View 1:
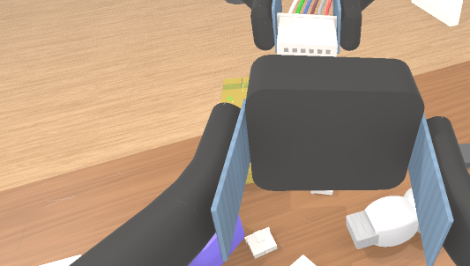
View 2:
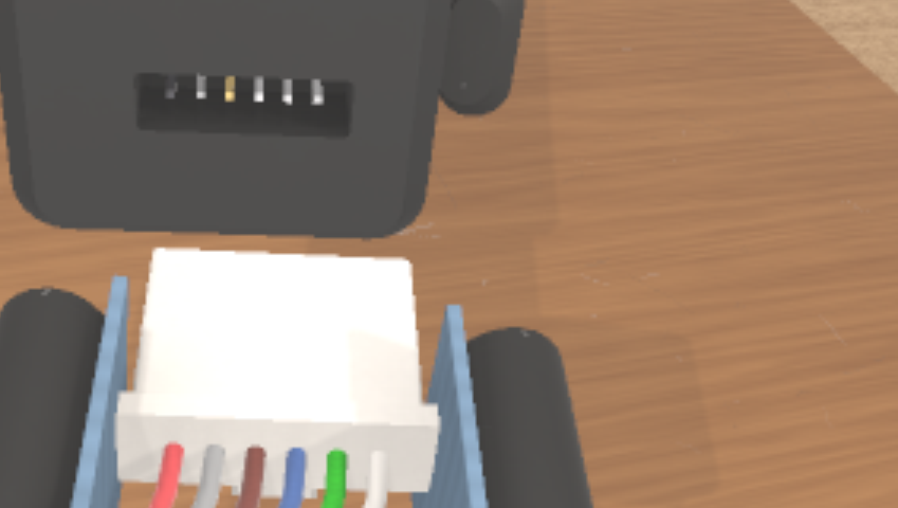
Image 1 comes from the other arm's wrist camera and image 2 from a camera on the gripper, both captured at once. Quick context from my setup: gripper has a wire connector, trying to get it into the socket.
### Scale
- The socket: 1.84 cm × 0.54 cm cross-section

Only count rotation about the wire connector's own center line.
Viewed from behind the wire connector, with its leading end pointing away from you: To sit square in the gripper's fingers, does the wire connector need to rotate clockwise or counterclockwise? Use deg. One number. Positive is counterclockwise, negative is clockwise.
-2.8
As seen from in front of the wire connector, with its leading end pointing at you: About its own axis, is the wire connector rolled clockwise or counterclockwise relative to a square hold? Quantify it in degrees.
Clockwise, 2.8 degrees
